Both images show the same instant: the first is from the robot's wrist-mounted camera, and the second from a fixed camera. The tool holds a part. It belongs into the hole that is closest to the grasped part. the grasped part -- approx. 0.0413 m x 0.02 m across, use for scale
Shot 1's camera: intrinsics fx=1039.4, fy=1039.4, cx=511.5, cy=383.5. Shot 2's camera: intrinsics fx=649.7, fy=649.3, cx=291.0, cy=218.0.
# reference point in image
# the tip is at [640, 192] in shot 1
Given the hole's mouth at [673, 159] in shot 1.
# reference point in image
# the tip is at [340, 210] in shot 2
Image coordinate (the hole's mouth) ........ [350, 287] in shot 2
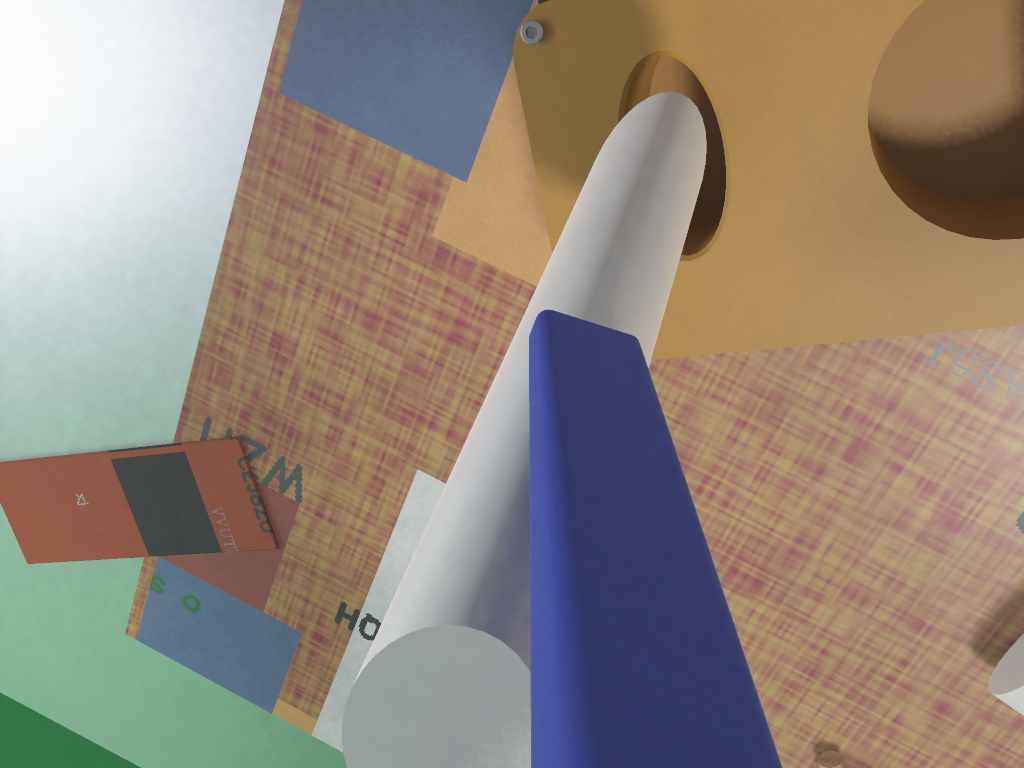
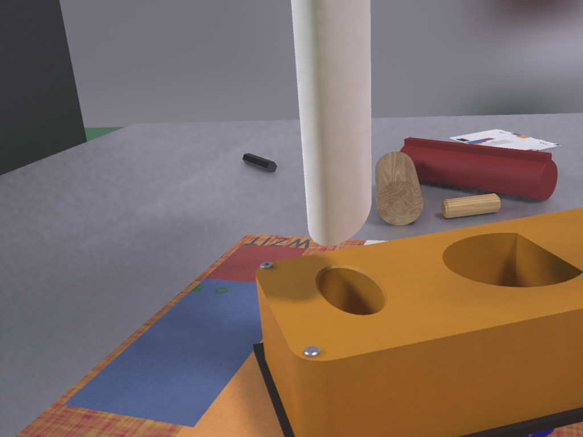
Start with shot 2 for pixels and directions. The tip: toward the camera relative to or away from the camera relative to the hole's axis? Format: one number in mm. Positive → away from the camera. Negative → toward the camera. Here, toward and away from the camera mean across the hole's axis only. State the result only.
-0.4
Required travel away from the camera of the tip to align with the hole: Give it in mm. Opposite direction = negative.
0.4
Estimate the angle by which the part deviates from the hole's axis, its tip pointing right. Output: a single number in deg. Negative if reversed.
-1
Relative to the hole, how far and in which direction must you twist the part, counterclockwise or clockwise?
Twist it 32° counterclockwise.
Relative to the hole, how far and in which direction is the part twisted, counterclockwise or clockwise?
It's twisted 32° clockwise.
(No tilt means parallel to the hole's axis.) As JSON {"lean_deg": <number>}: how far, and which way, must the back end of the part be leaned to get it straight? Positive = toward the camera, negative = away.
{"lean_deg": -15}
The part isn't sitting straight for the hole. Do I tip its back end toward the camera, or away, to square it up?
Away
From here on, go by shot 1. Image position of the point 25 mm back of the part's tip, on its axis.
[613, 264]
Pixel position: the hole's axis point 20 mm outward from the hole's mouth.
[657, 180]
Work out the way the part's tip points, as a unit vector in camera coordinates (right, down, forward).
[0.27, -0.62, 0.74]
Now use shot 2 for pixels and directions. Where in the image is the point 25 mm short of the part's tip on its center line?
[338, 146]
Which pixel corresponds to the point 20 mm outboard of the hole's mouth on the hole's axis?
[346, 235]
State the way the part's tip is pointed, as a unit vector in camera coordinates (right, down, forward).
[0.08, 0.82, 0.57]
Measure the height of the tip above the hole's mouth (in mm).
29.7
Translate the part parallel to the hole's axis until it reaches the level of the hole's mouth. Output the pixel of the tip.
[345, 288]
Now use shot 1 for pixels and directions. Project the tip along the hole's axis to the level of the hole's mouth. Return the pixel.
[665, 160]
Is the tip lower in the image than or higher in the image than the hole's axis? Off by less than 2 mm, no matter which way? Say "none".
none
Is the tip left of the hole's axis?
yes
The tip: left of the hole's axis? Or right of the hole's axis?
left
